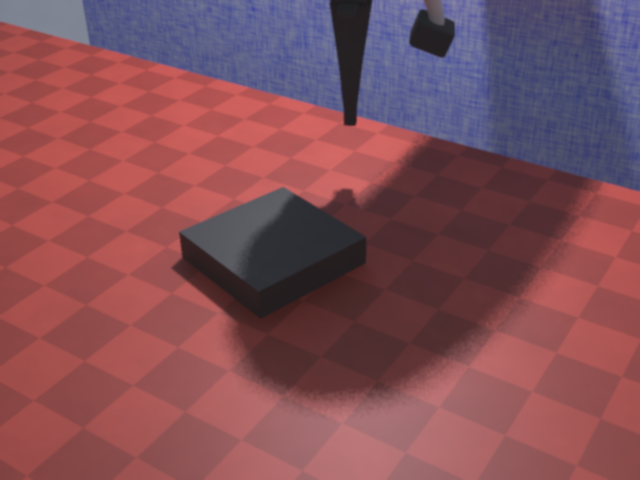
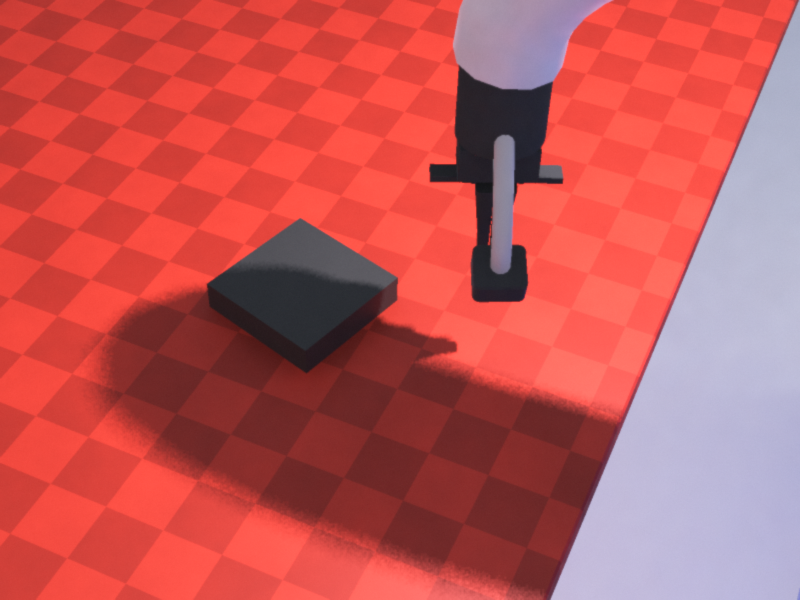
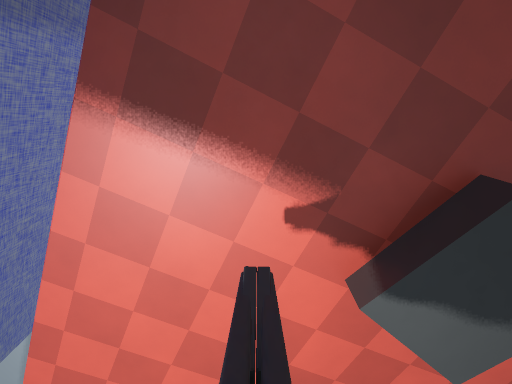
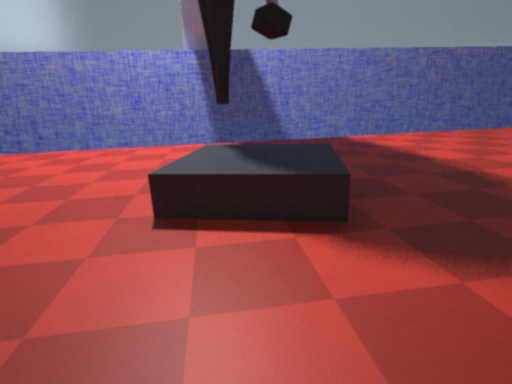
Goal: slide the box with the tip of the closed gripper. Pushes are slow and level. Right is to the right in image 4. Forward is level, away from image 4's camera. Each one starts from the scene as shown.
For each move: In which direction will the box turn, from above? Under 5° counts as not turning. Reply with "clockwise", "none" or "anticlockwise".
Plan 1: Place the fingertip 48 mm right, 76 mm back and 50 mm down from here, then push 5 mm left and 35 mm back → none
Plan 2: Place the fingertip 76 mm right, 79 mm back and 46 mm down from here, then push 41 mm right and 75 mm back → clockwise
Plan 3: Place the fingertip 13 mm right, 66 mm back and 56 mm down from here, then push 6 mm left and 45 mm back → anticlockwise
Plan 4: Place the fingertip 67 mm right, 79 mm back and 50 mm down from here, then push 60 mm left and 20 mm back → anticlockwise
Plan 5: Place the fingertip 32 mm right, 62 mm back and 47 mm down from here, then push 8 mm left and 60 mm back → anticlockwise
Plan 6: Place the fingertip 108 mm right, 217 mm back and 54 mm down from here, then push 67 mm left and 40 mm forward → clockwise
